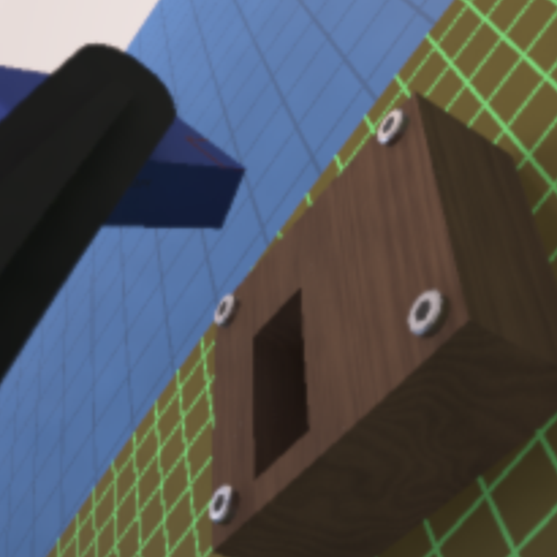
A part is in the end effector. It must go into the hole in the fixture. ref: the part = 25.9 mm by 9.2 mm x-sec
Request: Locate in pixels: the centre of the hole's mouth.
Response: (277, 379)
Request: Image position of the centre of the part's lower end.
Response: (180, 154)
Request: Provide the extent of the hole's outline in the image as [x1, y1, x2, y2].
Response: [252, 286, 309, 481]
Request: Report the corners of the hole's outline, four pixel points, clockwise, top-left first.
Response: (300, 286), (309, 430), (254, 481), (252, 337)
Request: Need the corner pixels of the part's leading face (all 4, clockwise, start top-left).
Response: (142, 91), (245, 170), (223, 224), (124, 141)
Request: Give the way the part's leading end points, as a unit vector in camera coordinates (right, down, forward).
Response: [0.50, 0.09, 0.86]
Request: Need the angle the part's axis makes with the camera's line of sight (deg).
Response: 48
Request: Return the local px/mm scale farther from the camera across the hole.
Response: 2.7
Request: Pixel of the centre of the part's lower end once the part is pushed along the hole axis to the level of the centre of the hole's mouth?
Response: (360, 256)
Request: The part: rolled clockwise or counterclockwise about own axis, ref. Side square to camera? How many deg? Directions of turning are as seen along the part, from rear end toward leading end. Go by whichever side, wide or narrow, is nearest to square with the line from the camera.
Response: 24 degrees clockwise
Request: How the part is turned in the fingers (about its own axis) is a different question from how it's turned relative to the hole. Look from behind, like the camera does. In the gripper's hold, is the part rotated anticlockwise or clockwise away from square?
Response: It's rotated anticlockwise by 21 degrees.
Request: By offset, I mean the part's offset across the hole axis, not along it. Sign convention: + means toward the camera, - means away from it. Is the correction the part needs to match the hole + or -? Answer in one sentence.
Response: The correction is -.
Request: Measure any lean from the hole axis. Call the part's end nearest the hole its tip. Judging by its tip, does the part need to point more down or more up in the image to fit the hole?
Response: down
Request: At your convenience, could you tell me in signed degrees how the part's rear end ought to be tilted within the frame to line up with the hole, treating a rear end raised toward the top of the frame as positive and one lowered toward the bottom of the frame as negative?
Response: +20°
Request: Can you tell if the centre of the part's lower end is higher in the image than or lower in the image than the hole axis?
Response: Higher
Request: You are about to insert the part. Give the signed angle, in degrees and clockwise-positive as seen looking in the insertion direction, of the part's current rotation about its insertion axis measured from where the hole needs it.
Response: -20°
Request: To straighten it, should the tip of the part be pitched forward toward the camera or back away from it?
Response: The tip should be pitched forward toward the camera.
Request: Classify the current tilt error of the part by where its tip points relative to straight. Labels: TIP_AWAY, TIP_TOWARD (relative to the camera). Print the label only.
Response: TIP_AWAY
